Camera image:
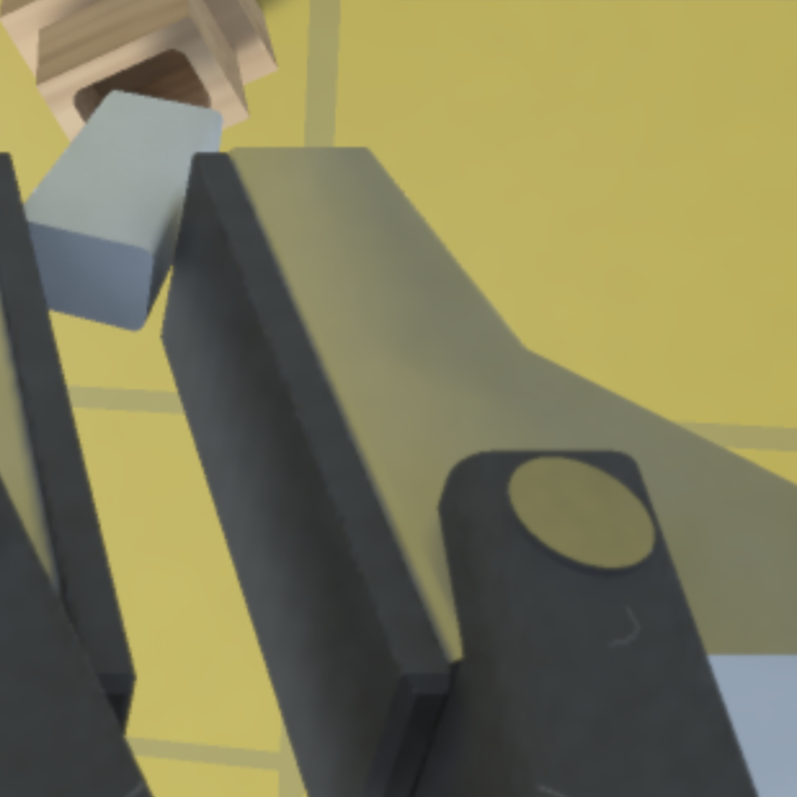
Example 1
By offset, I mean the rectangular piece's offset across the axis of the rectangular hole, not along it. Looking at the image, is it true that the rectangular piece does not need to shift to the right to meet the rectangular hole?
Yes
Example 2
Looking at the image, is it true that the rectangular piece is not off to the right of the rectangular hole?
No
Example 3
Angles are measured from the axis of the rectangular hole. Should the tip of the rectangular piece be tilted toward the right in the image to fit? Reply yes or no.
no
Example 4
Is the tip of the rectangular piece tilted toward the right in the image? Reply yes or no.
yes
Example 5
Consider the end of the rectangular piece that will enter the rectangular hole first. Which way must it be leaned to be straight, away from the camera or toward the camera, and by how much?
Toward the camera, 13°
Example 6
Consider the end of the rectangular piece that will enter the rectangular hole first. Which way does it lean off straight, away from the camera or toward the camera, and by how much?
Away from the camera, 13°
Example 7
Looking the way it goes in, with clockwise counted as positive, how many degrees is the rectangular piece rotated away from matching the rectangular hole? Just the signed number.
+34
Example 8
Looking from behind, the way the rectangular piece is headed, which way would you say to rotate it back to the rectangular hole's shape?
Counterclockwise.
